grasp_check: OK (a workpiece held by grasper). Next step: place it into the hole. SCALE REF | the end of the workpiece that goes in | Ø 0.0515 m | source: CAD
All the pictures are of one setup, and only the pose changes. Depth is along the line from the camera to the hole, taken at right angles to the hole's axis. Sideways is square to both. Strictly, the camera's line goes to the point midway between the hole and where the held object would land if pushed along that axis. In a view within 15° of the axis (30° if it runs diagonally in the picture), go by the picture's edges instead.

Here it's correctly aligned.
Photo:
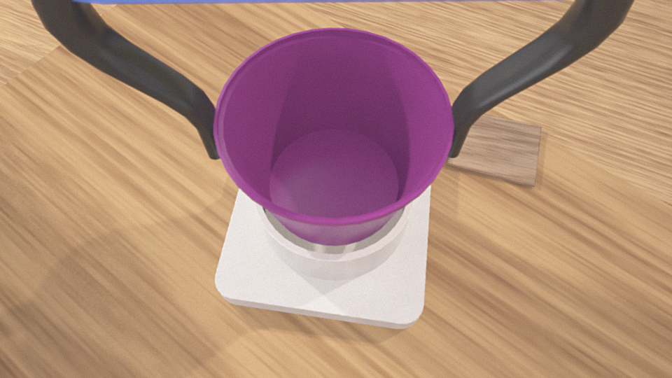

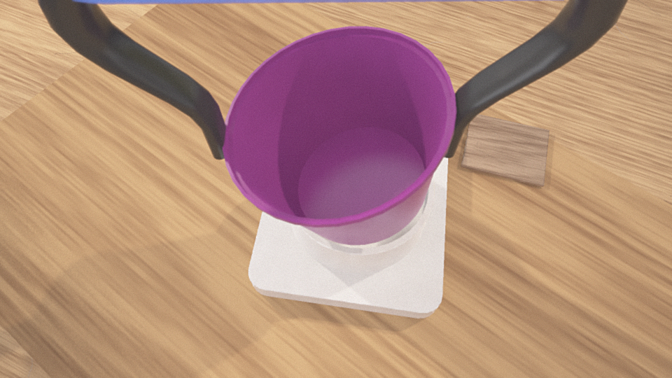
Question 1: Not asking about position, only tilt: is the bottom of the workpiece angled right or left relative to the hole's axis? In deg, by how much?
right, 13°

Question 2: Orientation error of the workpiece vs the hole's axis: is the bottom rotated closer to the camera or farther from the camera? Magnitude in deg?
farther, 2°

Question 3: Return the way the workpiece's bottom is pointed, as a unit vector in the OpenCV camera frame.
[0.24, 0.45, 0.86]

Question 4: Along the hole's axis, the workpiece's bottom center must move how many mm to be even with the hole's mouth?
14 mm

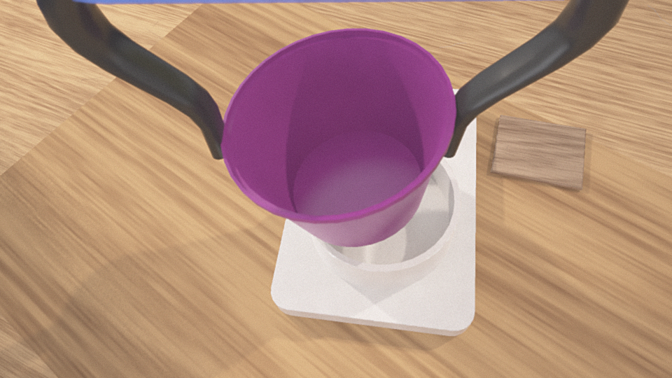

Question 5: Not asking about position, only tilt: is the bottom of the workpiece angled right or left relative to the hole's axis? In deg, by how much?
right, 6°

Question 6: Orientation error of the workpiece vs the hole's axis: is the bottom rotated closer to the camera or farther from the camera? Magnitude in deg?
closer, 1°

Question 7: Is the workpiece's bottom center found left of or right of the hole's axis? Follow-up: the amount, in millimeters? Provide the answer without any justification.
left, 9 mm

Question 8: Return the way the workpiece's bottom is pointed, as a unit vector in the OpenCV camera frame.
[0.21, 0.49, 0.85]

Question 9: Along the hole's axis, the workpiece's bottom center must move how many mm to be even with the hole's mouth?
10 mm

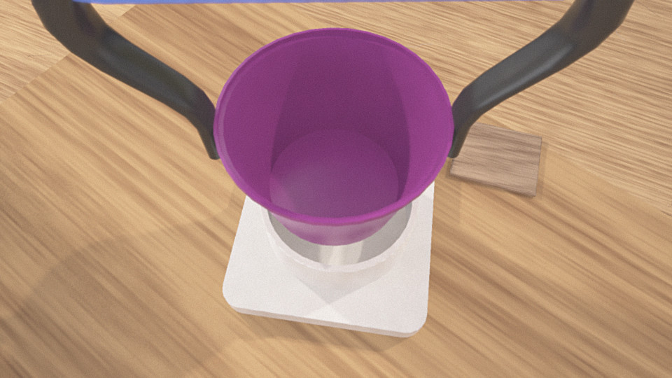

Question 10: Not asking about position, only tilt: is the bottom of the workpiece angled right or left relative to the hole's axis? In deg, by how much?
0°

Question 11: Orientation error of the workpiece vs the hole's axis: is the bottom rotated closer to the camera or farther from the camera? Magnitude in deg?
0°

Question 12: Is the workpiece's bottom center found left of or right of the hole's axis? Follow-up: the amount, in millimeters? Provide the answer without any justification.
left, 2 mm

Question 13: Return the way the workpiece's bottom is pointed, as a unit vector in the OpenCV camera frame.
[0.01, 0.47, 0.88]

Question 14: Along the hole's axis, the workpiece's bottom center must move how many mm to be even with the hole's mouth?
6 mm

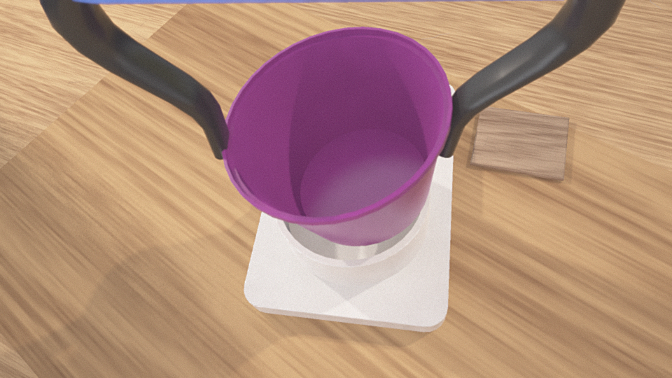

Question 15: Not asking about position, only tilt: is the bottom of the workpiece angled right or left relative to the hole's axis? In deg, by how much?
right, 8°

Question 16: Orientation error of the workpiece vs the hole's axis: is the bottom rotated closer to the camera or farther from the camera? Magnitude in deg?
closer, 2°

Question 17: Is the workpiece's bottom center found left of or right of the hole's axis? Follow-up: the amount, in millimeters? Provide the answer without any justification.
right, 5 mm

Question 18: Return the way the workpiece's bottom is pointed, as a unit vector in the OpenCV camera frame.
[0.28, 0.47, 0.84]

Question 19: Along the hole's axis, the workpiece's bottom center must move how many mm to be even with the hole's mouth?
5 mm

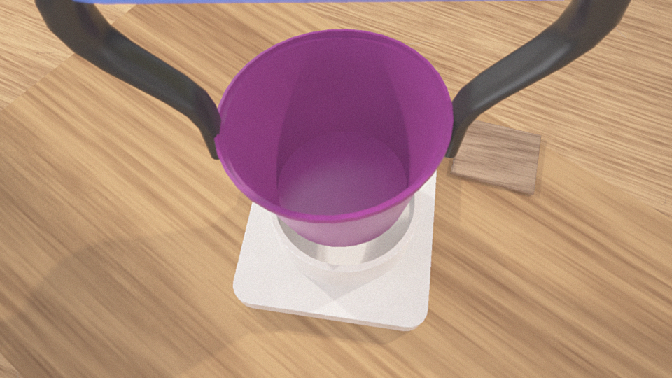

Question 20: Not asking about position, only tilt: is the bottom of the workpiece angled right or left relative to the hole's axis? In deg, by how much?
right, 5°

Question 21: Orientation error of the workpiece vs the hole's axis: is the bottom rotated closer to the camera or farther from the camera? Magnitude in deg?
closer, 4°

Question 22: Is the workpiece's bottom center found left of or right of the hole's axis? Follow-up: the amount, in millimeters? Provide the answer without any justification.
left, 1 mm

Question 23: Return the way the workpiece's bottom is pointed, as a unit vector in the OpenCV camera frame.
[0.09, 0.49, 0.87]

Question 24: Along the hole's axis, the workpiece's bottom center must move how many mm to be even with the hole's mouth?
13 mm

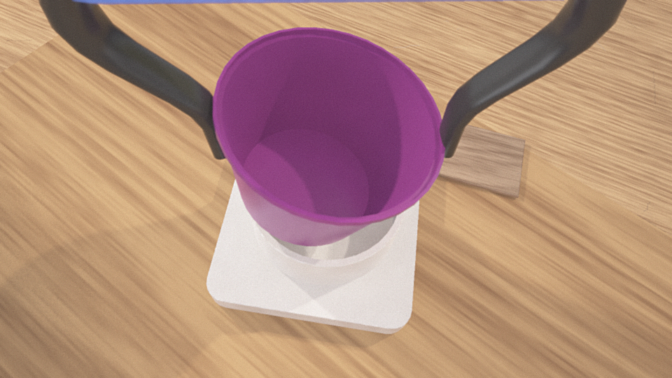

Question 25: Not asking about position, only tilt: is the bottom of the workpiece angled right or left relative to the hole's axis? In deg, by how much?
left, 11°

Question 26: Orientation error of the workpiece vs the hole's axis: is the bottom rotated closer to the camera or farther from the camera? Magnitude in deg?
closer, 1°

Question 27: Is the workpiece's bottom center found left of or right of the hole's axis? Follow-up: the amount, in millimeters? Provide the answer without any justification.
left, 8 mm

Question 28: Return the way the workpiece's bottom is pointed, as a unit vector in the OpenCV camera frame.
[-0.24, 0.47, 0.85]

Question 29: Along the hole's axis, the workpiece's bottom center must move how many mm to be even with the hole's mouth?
5 mm

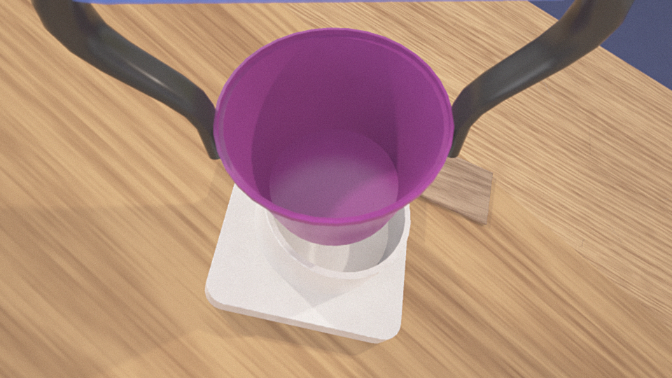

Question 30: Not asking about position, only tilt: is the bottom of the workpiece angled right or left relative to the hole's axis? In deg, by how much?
right, 16°

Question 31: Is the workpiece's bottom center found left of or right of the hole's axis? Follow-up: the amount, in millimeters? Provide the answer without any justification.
left, 7 mm

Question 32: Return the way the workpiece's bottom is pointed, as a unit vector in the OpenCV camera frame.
[0.01, 0.47, 0.88]

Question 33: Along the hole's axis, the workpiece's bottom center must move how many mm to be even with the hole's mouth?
11 mm
